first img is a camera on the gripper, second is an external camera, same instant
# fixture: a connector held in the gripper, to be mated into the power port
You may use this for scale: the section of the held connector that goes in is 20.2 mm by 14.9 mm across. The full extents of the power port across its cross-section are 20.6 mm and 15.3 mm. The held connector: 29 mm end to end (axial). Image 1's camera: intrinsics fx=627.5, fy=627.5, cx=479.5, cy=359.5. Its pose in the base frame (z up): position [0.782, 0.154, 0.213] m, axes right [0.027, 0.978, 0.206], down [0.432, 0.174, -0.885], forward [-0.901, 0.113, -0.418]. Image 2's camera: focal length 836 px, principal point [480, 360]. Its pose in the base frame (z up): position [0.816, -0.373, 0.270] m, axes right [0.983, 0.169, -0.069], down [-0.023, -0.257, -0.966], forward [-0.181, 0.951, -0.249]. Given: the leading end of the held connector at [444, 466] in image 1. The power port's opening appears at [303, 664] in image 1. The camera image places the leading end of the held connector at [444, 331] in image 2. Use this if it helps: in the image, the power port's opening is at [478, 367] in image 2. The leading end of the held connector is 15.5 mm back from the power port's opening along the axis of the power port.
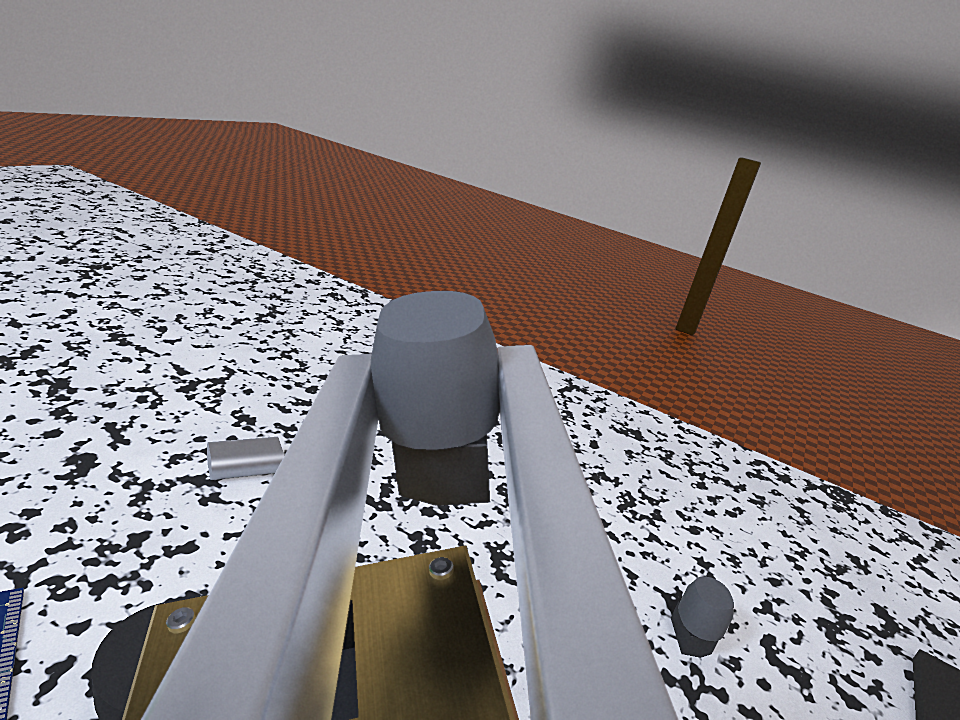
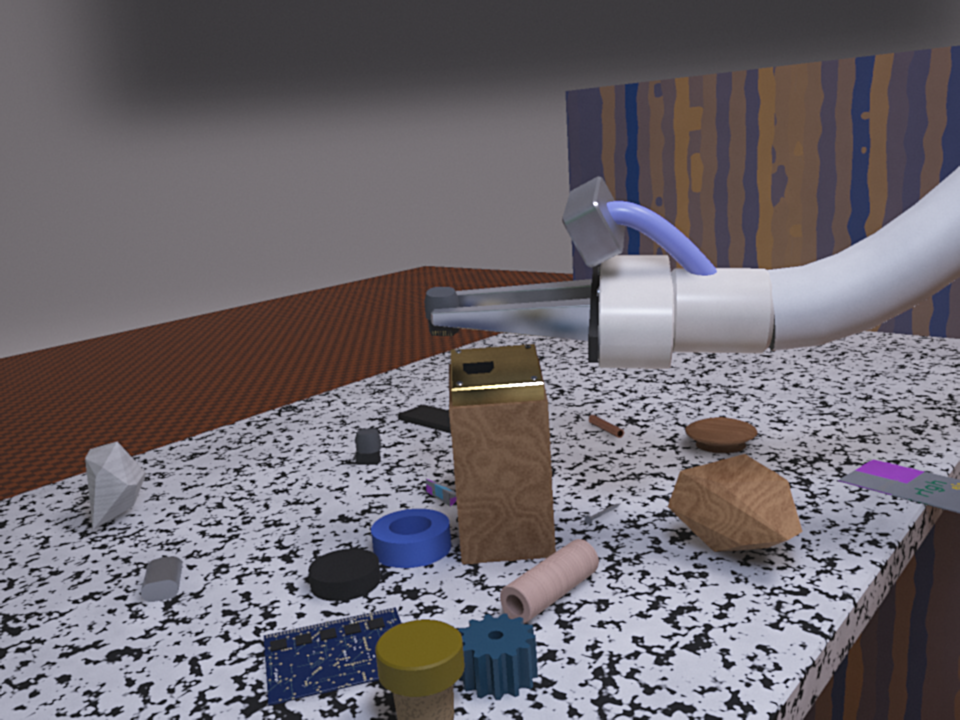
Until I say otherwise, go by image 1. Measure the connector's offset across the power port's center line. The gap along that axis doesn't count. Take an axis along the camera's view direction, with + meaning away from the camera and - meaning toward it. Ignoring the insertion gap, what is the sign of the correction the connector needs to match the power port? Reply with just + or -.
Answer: -
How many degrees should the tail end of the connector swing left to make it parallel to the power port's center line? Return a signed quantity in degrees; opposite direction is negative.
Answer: 0
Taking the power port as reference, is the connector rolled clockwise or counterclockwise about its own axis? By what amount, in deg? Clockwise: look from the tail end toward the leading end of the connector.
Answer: Clockwise, 11 deg
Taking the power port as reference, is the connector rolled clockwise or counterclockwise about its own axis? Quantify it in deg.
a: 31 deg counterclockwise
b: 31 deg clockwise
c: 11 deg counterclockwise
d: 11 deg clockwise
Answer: d
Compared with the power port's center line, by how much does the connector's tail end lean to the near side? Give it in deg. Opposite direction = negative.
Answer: 0
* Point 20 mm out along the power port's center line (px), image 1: [277, 568]
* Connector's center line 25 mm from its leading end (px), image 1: [433, 338]
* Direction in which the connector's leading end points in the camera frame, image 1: [0.04, 0.88, 0.48]
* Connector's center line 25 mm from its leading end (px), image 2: [441, 297]
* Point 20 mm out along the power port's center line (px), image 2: [476, 340]
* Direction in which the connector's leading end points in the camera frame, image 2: [0.06, 0.87, 0.49]
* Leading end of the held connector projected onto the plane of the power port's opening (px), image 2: [446, 351]
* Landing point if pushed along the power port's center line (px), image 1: [450, 533]
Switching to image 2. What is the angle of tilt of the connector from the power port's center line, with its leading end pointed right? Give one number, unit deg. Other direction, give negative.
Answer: 0
